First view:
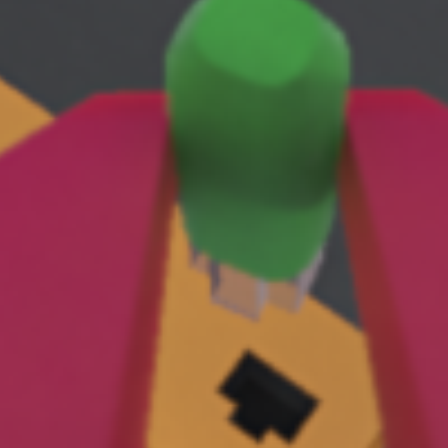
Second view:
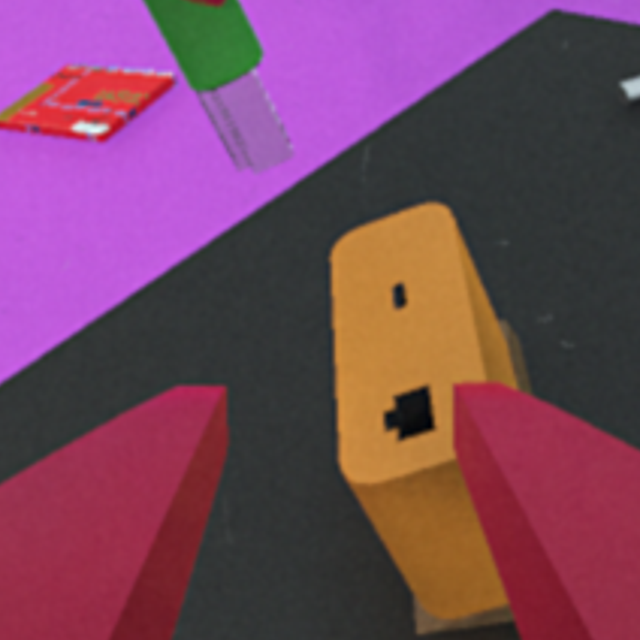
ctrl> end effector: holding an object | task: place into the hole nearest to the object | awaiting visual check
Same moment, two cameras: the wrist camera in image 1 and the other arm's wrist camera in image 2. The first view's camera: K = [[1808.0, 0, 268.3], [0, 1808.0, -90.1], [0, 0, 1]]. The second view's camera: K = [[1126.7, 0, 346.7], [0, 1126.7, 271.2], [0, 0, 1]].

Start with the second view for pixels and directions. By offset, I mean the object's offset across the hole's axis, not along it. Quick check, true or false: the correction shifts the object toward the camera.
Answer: True
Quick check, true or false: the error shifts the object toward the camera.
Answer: False
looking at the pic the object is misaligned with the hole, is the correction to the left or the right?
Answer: to the right
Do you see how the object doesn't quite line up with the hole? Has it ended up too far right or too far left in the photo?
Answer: It's ended up too far left.
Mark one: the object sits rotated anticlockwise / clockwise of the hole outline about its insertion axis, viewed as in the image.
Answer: anticlockwise
